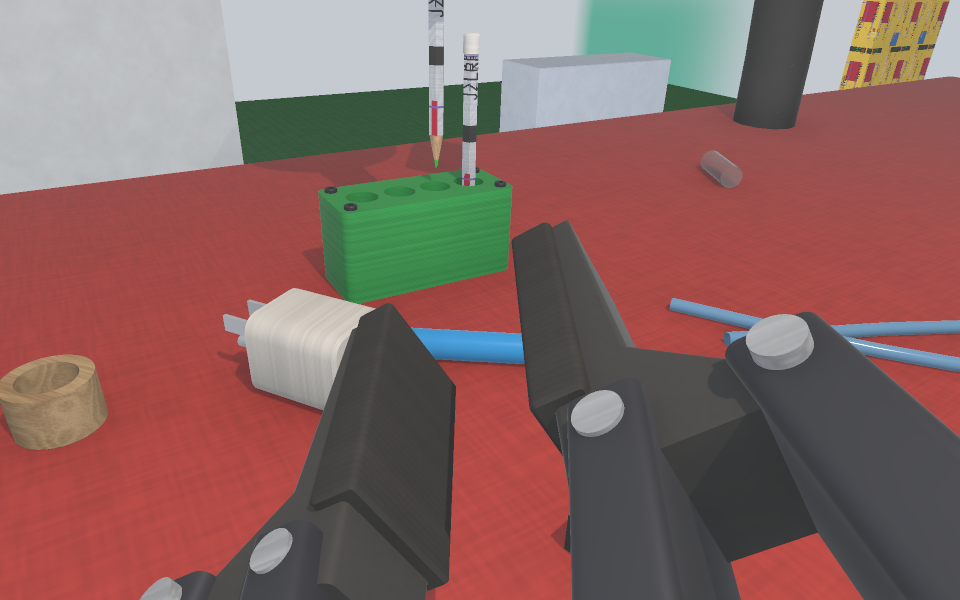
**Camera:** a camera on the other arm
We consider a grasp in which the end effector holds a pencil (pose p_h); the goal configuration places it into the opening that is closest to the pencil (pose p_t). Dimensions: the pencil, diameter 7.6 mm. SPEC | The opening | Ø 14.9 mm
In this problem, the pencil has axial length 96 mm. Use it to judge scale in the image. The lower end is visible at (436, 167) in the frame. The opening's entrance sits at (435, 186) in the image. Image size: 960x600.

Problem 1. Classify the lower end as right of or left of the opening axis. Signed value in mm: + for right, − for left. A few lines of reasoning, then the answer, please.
Lower end at (436, 167), opening at (435, 186)
Gap along the axis ≈ 8.4 mm
Pushed straight in, it lands at (436, 183)
Its miss has a component of 1.3 px right
Scale that way ≈ 2.06 px/mm
Offset = 1.3 / 2.06 = 0.6 mm
Answer: 0.6
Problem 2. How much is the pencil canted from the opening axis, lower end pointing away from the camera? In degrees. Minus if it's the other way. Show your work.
If it were straight, the pencil would be seen about 74° from end-on
It's seen about 75° from end-on
Its upper end leans 75 - 74 = 1° farther from the camera, so its lower end points closer to the camera
Answer: -1
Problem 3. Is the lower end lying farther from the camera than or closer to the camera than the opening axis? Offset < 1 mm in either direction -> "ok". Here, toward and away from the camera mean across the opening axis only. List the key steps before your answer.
Lower end at (436, 167), opening at (435, 186)
Gap along the axis ≈ 8.4 mm
Pushed straight in, it lands at (436, 183)
Its miss has a component of 2.3 px farther from the camera
Scale that way ≈ 0.64 px/mm
Offset = 2.3 / 0.64 = 3.6 mm
Answer: farther
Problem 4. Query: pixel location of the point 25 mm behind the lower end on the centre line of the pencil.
(436, 114)
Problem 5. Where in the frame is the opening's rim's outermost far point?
(435, 181)
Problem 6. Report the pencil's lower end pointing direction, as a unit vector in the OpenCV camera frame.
[-0.03, 0.90, 0.44]
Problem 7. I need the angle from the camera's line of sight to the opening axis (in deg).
72
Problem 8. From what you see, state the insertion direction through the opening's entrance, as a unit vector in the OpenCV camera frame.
[-0.03, 0.89, 0.46]
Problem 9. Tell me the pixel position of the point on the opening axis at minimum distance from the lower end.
(434, 169)
